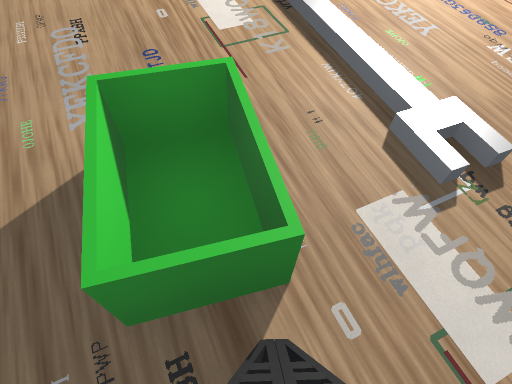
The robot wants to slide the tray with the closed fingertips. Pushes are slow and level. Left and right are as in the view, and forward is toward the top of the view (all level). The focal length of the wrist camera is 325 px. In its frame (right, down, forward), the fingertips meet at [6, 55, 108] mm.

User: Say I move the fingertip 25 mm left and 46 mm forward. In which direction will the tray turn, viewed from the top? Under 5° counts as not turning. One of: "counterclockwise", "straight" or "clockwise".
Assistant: straight

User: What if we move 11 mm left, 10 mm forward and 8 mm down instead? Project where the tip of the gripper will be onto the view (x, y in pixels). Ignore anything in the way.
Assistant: [241, 332]
